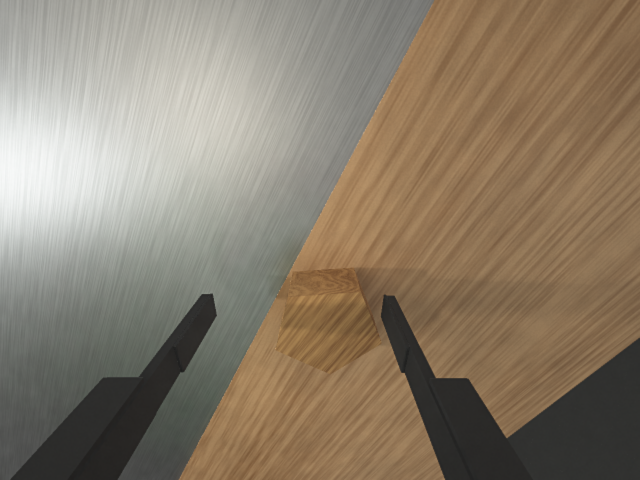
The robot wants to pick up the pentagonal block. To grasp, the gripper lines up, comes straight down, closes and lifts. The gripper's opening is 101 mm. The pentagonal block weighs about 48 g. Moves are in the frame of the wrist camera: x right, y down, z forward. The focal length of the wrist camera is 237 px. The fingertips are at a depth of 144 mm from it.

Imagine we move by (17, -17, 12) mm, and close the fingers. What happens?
It's held firmly, and lifts cleanly.
